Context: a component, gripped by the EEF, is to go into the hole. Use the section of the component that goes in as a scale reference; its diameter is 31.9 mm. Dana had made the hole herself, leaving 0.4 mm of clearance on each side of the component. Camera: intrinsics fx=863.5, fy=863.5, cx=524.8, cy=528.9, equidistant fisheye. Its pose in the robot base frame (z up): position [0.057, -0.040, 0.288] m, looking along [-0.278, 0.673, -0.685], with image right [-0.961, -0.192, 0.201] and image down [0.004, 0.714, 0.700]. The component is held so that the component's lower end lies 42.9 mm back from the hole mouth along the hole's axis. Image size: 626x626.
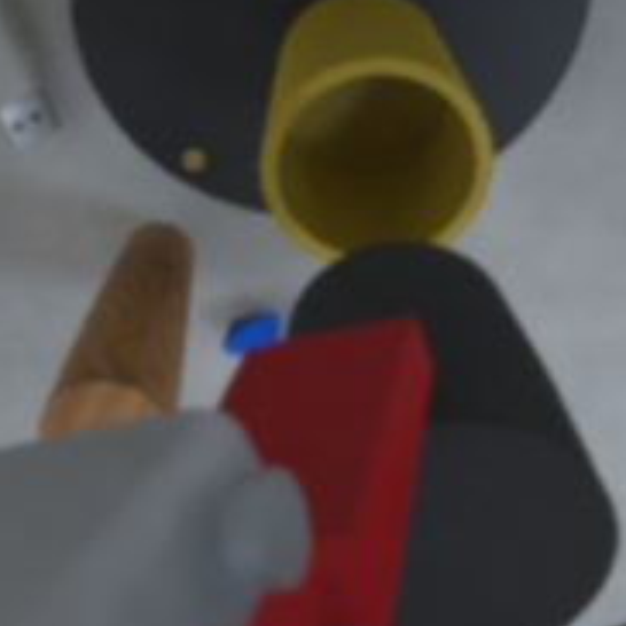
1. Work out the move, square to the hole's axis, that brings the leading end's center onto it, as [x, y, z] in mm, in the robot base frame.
[0.7, -6.4, 0.0]

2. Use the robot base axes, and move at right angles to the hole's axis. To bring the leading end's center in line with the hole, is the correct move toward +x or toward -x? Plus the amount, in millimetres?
0.7 mm +x

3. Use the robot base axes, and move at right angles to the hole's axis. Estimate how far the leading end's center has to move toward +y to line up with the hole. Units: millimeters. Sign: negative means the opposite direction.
-6.4

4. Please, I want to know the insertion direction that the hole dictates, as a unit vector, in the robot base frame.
[0.00, 0.00, -1.00]

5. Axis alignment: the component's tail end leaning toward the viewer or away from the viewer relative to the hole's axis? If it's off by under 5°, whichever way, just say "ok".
ok

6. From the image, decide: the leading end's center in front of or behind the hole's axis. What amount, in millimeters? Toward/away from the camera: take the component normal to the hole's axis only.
6.4 mm behind

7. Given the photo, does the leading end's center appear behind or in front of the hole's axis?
behind

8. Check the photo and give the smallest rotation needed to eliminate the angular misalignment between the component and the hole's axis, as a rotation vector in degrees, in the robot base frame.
[0, 0, 0]
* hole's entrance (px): (377, 169)
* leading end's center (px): (398, 341)
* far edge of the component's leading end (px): (414, 428)
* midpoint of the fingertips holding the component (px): (404, 517)
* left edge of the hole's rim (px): (278, 187)
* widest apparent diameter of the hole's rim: 201 px
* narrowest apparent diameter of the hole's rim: 181 px
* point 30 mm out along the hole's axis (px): (390, 249)
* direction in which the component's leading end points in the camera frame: [-0.20, -0.70, 0.69]
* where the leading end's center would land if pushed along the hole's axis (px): (377, 205)
